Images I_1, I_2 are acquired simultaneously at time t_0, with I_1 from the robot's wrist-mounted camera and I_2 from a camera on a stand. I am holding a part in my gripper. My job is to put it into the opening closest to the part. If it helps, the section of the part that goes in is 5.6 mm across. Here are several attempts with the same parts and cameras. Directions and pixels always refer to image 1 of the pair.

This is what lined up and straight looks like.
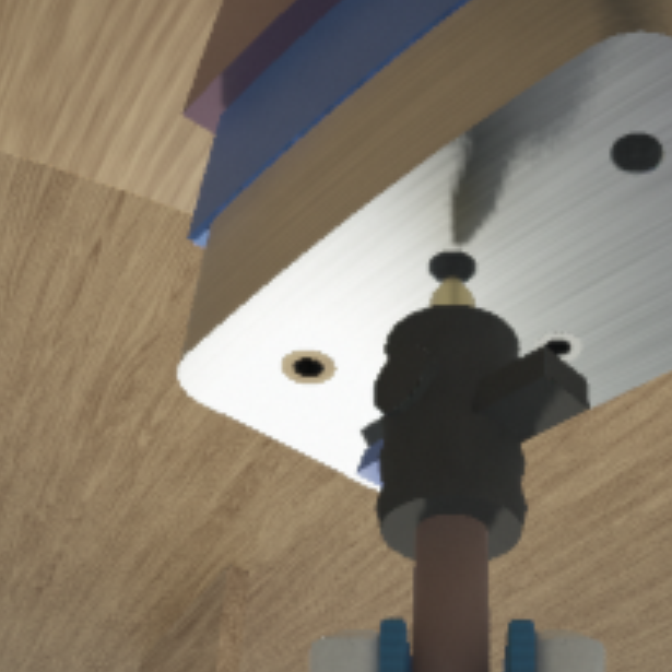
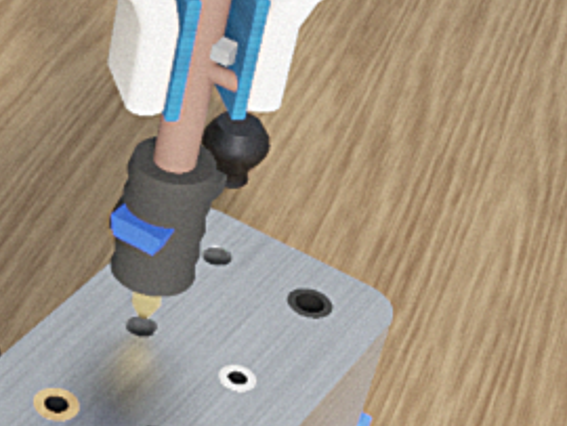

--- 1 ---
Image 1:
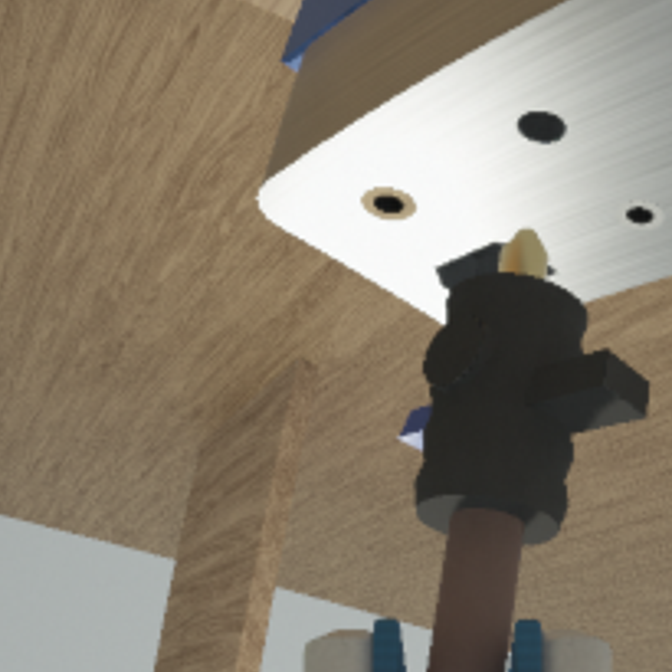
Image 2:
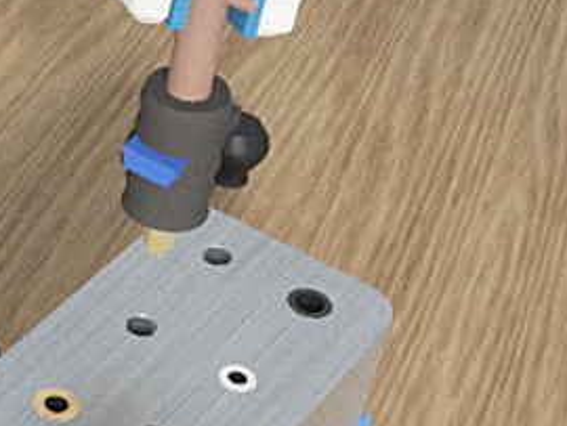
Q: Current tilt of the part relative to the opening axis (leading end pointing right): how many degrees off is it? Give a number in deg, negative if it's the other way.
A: 0.1

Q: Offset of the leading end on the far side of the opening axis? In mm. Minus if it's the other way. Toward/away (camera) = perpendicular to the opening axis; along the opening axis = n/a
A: -0.1
